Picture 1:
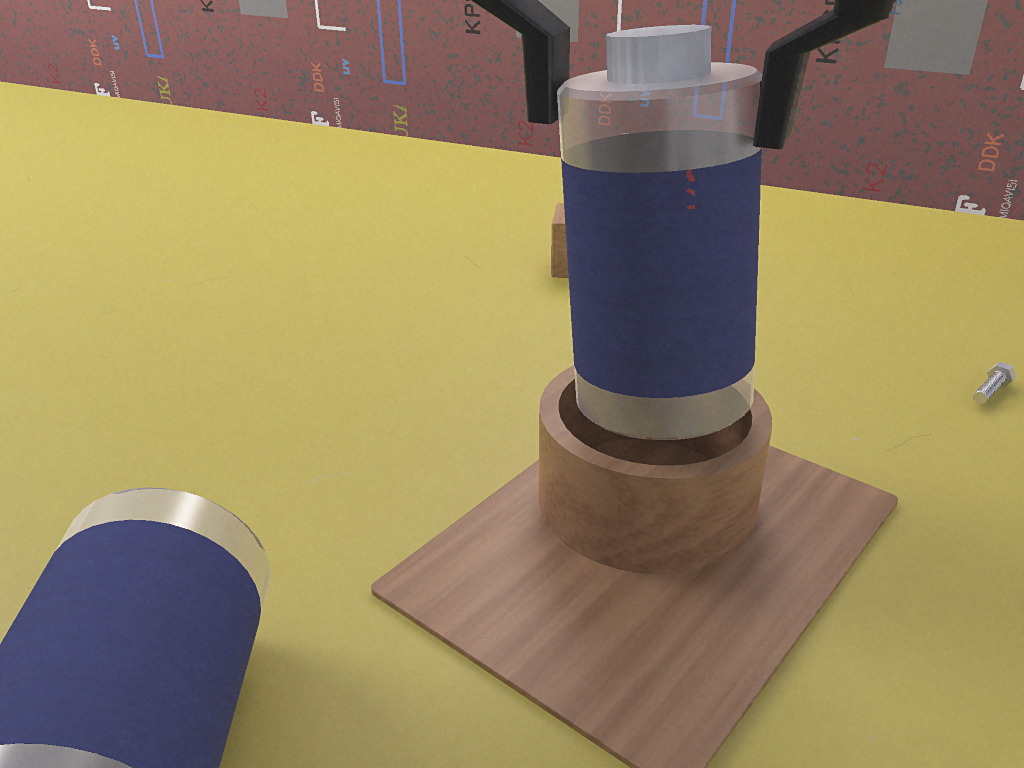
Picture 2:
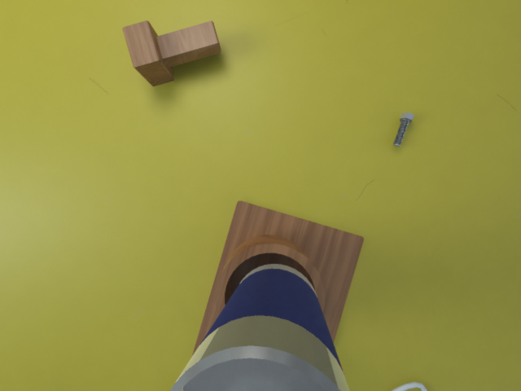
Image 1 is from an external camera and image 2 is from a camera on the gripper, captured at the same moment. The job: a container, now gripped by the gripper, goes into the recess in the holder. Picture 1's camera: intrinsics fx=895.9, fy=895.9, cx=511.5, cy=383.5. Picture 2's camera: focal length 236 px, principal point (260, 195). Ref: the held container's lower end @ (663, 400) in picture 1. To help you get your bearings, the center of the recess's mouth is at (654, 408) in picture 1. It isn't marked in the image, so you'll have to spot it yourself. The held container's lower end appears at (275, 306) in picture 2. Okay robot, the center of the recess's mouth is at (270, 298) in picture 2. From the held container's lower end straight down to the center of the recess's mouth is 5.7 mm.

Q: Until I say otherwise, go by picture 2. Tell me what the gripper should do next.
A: Tilt the container's back end 6° to the right and 4° further from the camera, pivoting on its leading end. Shift the container 0.3 cm to the left and 0.3 cm nearer to the camera. Then push it straight in.
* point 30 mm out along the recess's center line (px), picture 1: (660, 330)
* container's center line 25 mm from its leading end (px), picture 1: (662, 331)
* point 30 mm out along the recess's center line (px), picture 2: (272, 320)
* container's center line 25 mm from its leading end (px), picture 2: (273, 323)
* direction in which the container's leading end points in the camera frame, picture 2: [0.11, 0.06, 0.99]
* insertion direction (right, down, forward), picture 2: [0.00, 0.00, 1.00]
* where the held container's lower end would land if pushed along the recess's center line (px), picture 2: (275, 302)
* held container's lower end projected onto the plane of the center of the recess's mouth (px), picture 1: (662, 414)
